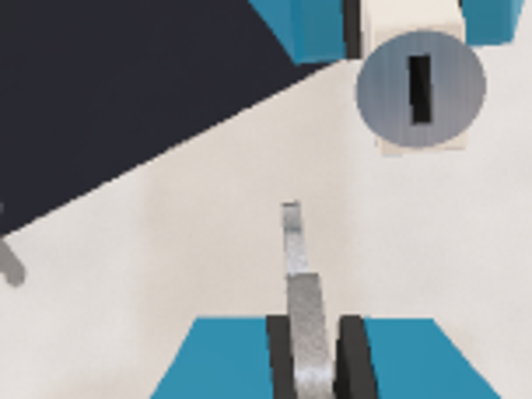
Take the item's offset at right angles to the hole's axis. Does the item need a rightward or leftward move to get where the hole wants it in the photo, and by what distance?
Rightward, 15.8 mm
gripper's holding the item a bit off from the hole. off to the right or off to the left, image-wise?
to the left
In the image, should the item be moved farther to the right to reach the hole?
Yes
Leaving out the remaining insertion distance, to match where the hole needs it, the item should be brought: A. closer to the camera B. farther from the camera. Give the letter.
A
